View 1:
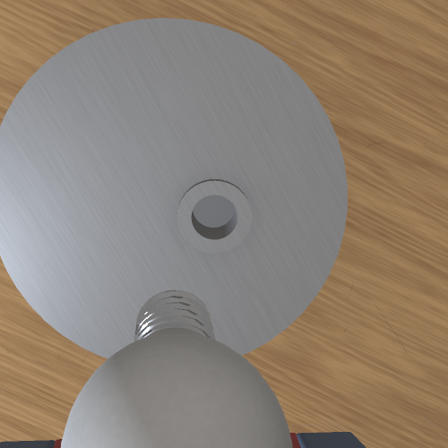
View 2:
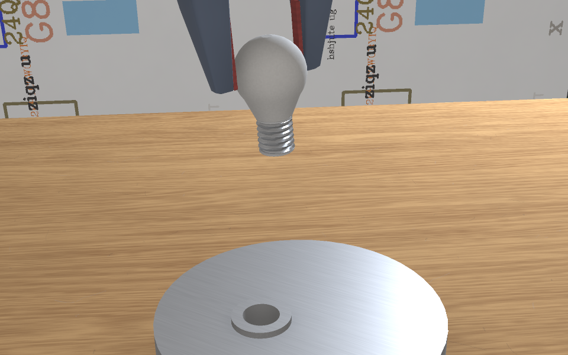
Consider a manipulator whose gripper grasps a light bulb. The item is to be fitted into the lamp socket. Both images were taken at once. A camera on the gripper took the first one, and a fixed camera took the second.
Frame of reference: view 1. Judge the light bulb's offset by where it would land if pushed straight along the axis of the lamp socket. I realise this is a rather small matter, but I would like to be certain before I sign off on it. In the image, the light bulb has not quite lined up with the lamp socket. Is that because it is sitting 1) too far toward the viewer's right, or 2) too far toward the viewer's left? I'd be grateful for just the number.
2
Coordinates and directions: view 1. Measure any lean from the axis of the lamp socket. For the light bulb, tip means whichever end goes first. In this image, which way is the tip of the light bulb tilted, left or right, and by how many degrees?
Left, 4 degrees
